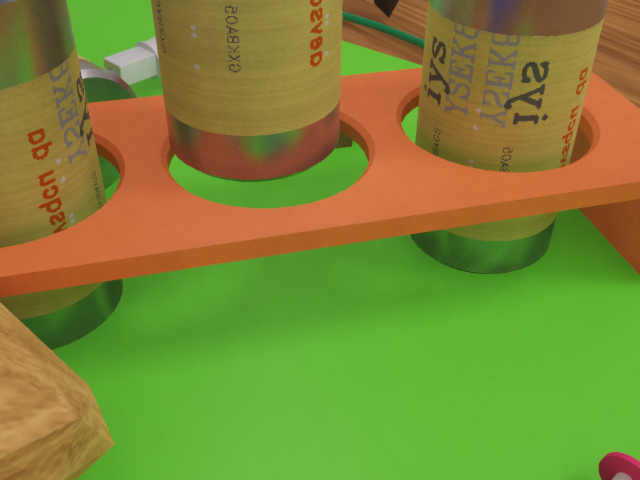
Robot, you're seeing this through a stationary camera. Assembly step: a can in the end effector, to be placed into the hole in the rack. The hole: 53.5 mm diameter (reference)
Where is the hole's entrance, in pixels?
[268, 147]
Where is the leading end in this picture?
[255, 140]
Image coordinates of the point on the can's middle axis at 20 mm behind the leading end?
[251, 69]
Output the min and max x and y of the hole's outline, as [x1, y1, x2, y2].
[166, 101, 369, 204]
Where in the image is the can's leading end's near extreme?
[256, 181]
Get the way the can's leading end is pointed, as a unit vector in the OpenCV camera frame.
[-0.01, 0.80, 0.61]
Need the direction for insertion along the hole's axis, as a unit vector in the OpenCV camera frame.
[-0.01, 0.80, 0.61]
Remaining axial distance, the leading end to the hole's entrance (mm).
2.4 mm
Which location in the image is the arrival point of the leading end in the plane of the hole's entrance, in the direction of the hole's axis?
[255, 148]
